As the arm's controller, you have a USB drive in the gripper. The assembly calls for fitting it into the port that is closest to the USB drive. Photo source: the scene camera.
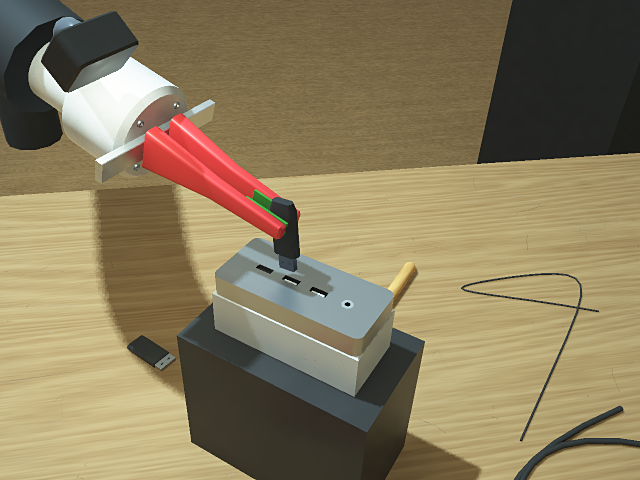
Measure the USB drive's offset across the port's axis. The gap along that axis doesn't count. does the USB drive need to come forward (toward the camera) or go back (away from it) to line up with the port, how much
forward, 3 mm
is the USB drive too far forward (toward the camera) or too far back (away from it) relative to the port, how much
too far back, 3 mm
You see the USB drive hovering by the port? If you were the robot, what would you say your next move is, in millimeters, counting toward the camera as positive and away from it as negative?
+3 mm
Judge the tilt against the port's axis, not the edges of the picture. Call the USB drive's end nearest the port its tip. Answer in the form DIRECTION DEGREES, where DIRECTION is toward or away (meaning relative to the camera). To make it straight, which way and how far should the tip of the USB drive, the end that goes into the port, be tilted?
away 3
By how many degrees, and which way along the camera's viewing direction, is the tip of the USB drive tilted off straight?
3° toward the camera
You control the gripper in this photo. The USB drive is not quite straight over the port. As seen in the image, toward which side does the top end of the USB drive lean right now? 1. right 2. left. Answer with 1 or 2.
2
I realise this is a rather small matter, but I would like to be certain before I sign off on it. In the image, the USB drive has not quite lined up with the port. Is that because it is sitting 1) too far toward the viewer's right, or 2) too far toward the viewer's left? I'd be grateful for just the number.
2
